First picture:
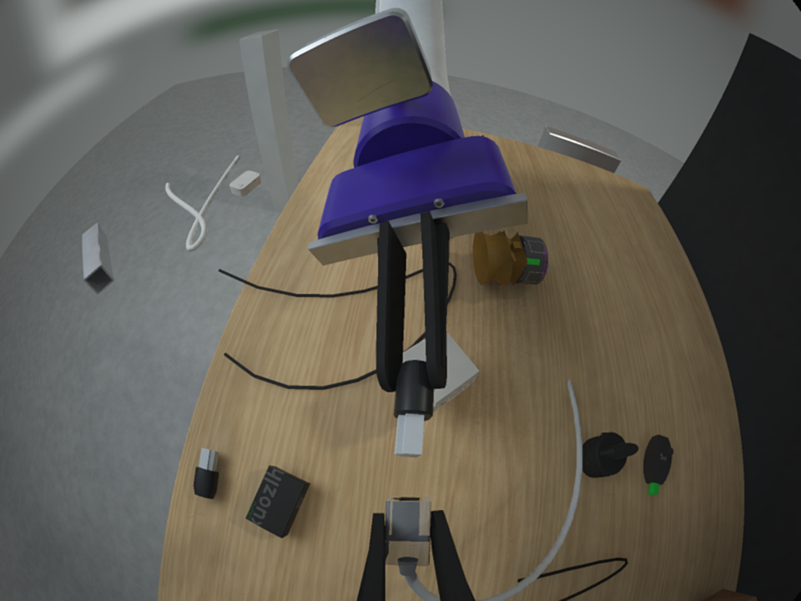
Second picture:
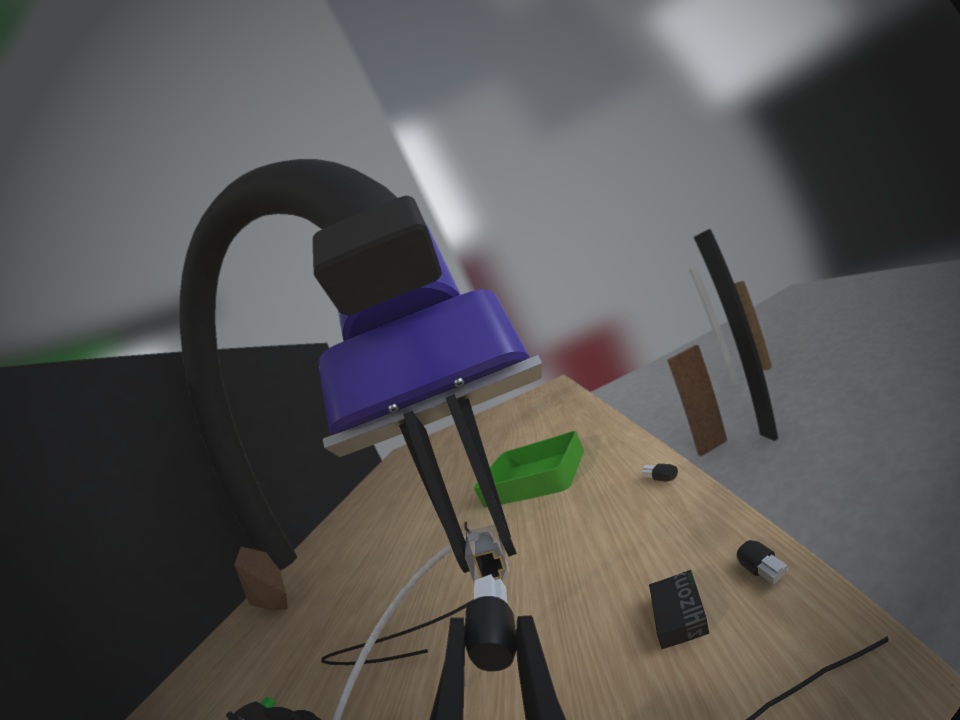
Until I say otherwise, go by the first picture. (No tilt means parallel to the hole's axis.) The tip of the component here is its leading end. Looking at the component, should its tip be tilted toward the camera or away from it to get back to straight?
away
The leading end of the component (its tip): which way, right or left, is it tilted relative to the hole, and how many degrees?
Left, 3°
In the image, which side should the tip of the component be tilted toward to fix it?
Right
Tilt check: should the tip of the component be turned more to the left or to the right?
right
